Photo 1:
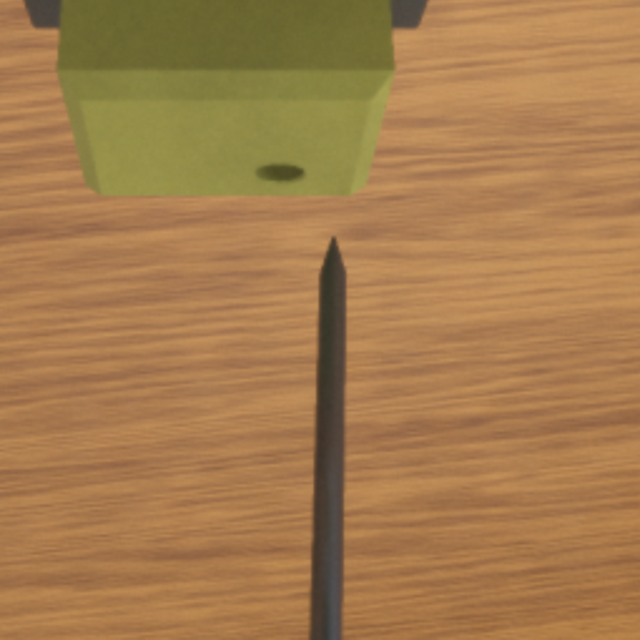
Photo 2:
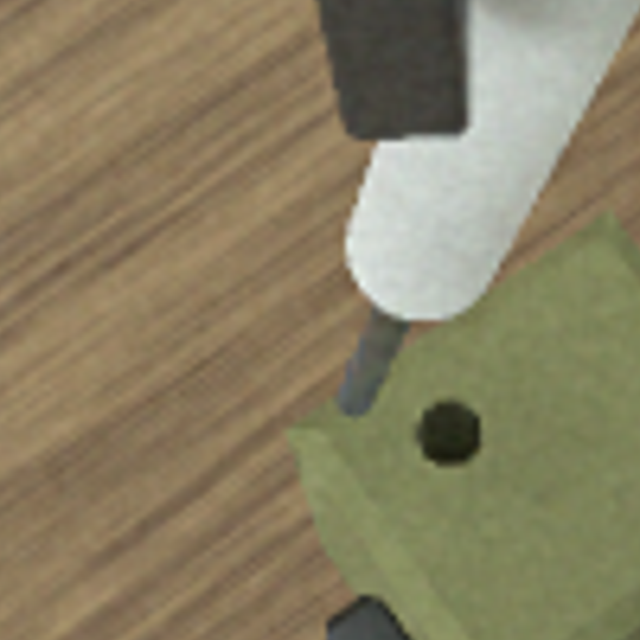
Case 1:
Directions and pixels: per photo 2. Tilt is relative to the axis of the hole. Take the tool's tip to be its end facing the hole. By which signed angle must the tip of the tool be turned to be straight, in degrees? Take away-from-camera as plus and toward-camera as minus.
-8°

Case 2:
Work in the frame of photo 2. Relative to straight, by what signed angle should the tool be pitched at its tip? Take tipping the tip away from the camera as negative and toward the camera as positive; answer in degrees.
+8°

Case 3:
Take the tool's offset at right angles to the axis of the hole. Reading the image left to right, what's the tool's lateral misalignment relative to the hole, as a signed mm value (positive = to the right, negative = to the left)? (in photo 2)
-5.7 mm

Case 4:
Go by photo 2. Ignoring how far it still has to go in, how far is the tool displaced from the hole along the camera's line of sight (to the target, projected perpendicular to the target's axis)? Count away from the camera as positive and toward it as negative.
+1.4 mm

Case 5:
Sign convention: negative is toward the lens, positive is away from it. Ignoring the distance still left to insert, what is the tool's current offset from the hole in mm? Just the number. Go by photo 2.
1.4

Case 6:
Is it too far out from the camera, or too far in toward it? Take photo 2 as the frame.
Too far out from the camera, 1.4 mm.

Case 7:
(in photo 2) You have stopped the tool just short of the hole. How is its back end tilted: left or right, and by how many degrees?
Right, 8°
